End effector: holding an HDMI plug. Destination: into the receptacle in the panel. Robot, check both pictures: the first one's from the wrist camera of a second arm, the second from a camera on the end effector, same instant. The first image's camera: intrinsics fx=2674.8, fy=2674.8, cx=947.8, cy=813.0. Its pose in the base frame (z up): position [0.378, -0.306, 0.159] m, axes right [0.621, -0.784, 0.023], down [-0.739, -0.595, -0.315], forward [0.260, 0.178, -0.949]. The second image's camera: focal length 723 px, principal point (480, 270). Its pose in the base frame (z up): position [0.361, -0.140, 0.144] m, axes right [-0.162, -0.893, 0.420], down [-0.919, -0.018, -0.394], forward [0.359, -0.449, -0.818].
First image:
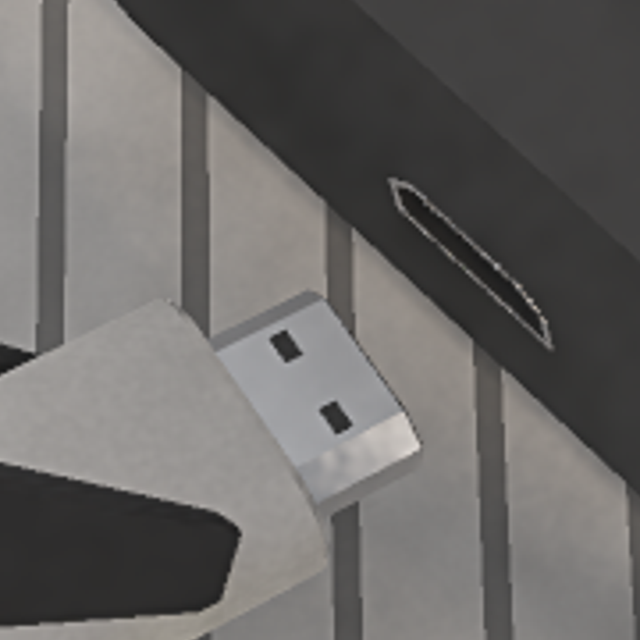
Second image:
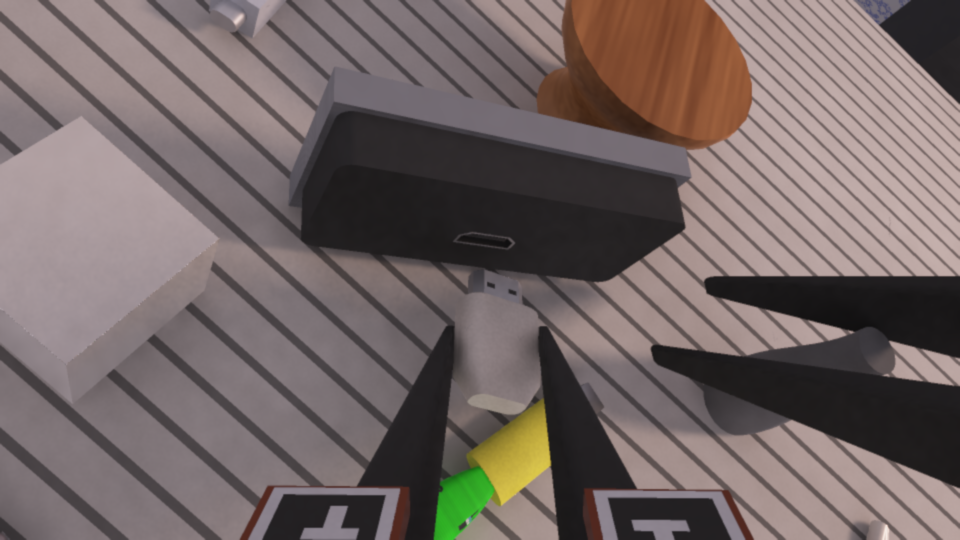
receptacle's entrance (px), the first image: (468, 255)
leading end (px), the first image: (367, 369)
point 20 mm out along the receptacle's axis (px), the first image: (246, 442)
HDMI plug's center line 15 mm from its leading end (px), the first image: (168, 472)
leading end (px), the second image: (497, 279)
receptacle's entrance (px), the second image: (486, 240)
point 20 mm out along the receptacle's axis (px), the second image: (492, 313)
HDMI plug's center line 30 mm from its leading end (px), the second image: (496, 387)
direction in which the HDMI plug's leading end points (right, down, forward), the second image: [0.02, -0.81, 0.58]
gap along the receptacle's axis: 10.8 mm
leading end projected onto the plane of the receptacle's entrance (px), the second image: (493, 240)
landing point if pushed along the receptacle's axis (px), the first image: (486, 269)
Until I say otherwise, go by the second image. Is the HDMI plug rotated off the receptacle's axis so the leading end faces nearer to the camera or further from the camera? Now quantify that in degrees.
further, 12°
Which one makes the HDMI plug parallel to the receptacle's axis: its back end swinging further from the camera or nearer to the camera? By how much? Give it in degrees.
further, 12°
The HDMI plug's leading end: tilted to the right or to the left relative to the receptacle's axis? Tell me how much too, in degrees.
right, 4°
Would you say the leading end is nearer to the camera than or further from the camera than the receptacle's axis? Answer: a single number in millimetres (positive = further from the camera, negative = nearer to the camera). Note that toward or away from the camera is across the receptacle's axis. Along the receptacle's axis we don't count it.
0.4
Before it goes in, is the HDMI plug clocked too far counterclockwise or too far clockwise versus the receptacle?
clockwise
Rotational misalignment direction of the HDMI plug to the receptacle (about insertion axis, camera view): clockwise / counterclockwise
clockwise
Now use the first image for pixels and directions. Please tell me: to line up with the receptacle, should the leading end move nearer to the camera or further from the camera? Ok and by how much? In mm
further, 1.4 mm
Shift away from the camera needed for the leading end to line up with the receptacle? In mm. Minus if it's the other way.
1.4
